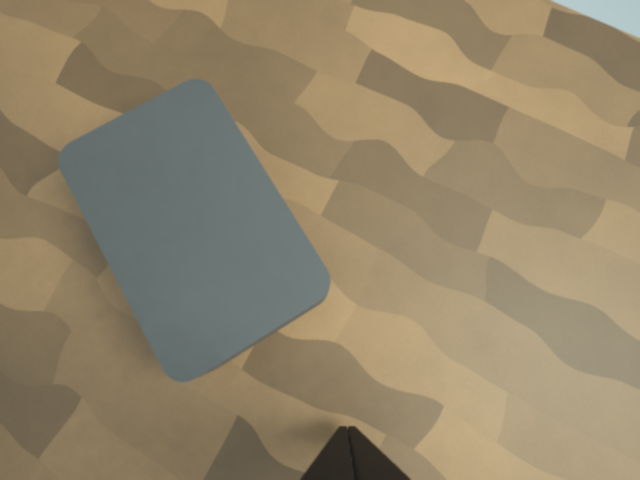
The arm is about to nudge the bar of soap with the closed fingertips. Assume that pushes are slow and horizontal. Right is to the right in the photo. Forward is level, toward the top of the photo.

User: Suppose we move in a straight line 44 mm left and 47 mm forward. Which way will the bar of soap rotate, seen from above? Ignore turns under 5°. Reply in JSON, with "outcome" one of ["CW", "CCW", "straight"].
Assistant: {"outcome": "CW"}
